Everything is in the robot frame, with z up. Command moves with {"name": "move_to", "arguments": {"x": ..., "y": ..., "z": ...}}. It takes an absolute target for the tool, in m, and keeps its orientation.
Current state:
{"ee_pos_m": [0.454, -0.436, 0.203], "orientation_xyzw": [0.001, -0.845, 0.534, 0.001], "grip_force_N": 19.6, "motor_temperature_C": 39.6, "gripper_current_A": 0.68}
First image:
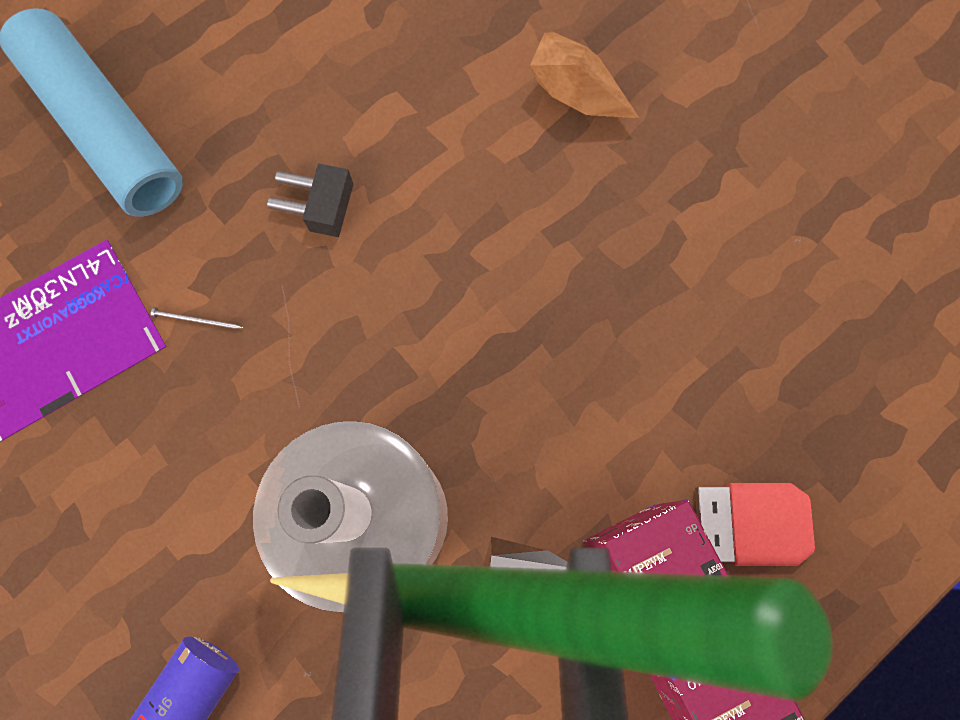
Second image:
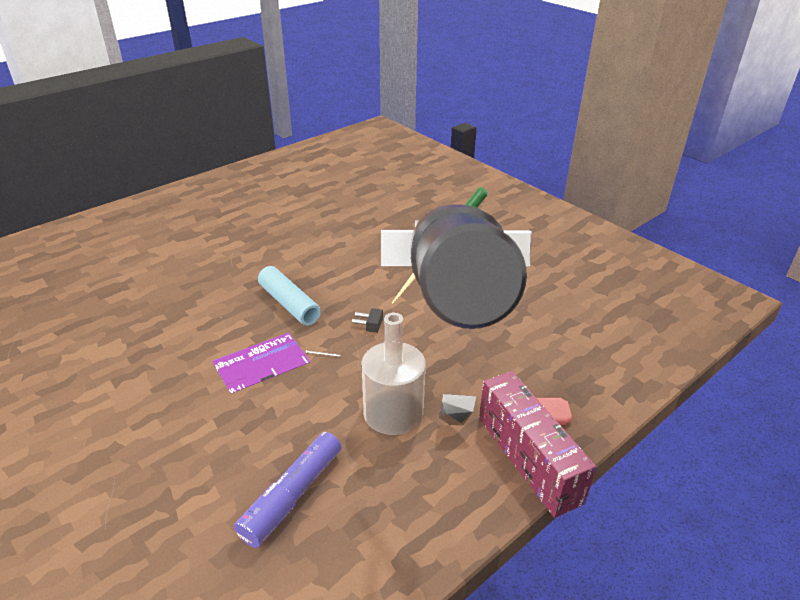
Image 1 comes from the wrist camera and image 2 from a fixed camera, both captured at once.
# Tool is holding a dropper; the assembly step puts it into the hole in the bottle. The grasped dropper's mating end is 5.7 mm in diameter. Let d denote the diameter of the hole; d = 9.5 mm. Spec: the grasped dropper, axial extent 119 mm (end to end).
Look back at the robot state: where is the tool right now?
[0.454, -0.436, 0.203]
